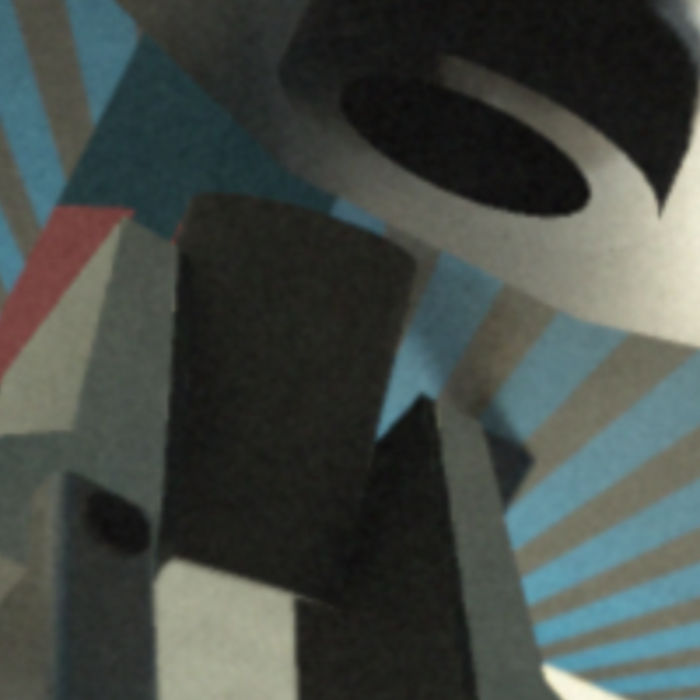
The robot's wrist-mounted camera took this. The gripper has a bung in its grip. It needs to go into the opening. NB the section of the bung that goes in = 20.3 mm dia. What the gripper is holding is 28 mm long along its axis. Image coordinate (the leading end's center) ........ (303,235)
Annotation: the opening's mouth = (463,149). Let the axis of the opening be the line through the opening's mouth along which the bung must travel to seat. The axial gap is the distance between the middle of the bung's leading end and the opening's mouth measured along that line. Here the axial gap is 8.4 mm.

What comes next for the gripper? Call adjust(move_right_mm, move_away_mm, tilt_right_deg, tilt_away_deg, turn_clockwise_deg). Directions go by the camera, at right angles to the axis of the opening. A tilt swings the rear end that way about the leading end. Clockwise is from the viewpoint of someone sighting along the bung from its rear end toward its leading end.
adjust(8.4, -10.3, -9, -4, 0)
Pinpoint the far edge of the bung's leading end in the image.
(295,258)
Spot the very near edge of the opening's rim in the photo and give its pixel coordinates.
(489,103)
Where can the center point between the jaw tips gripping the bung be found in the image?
(245,401)
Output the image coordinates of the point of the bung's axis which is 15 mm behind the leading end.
(251,413)
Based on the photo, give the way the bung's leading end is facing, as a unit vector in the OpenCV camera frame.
[0.28, -0.95, 0.13]
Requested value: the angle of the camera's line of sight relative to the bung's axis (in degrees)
78
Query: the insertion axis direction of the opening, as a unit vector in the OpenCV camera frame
[0.42, -0.89, 0.20]
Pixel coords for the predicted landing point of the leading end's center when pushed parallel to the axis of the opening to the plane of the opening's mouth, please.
(345,146)
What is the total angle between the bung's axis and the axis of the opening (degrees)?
9
